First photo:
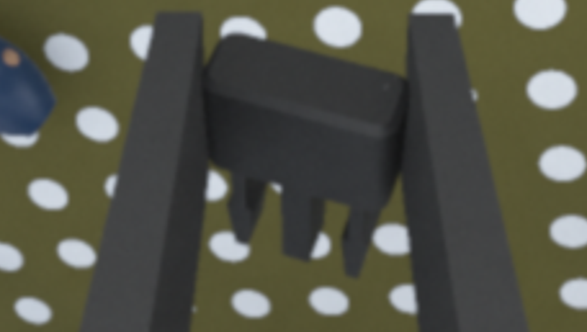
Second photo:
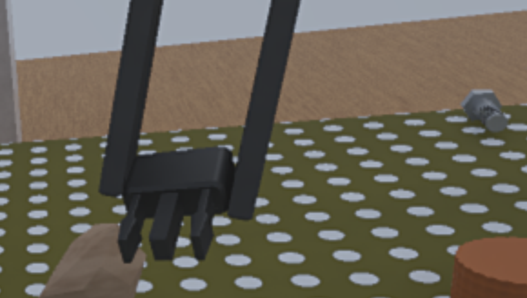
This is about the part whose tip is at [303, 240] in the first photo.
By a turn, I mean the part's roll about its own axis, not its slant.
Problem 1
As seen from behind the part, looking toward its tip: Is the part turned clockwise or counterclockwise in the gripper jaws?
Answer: clockwise

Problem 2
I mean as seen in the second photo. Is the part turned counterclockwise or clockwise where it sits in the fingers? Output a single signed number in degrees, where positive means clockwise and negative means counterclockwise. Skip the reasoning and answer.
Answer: -19

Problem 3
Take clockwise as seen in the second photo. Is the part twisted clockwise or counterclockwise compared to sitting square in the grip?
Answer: counterclockwise

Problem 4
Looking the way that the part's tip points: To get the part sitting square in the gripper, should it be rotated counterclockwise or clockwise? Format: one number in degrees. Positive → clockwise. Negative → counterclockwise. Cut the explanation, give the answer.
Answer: -19
